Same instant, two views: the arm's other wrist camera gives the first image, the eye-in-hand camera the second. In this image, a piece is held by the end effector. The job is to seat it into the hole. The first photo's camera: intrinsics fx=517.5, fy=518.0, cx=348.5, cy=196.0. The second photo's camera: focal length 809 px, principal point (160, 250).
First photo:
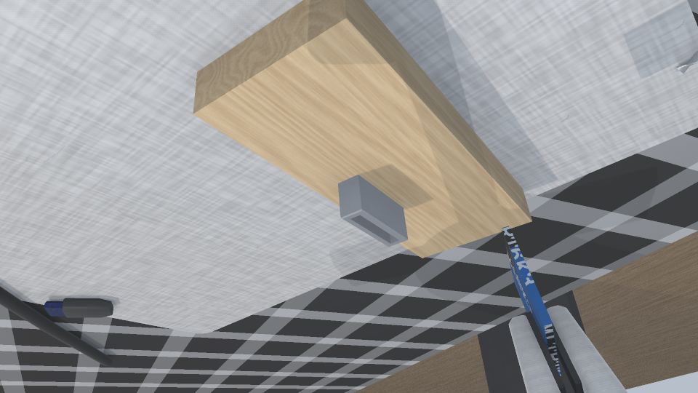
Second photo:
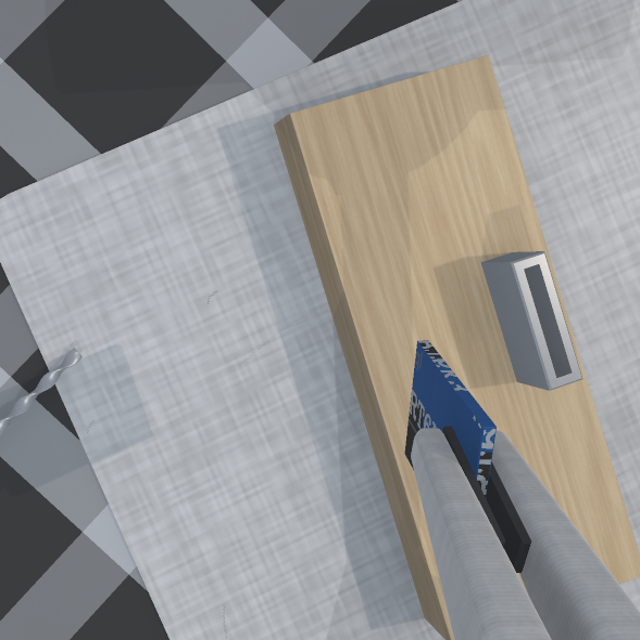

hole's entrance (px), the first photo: (376, 230)
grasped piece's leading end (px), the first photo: (511, 254)
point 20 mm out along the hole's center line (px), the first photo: (382, 284)
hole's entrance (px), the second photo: (548, 321)
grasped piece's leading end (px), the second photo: (416, 397)
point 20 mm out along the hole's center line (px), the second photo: (606, 328)
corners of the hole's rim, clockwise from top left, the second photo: (523, 269), (539, 263), (572, 372), (556, 378)
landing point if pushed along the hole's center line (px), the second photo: (371, 380)
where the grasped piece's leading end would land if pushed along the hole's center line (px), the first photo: (493, 185)

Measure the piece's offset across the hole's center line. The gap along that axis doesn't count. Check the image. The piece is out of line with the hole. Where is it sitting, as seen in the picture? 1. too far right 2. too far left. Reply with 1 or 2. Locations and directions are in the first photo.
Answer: 1

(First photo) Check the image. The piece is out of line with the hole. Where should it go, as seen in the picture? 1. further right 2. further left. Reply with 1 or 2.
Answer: 2

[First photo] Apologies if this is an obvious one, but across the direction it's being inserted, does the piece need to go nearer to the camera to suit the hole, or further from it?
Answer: further

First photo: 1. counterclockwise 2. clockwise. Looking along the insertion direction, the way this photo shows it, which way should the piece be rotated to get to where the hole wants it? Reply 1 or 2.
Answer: 1

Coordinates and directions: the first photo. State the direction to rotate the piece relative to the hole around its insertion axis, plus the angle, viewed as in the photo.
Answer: counterclockwise, 17°

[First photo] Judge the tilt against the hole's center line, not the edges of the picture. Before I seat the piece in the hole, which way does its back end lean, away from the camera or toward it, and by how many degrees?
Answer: Toward the camera, by 19 degrees.

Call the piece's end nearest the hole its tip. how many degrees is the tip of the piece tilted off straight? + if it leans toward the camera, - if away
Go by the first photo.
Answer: -19°

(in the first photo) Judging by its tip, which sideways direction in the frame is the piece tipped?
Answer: Left

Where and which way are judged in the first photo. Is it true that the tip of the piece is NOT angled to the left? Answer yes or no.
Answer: no
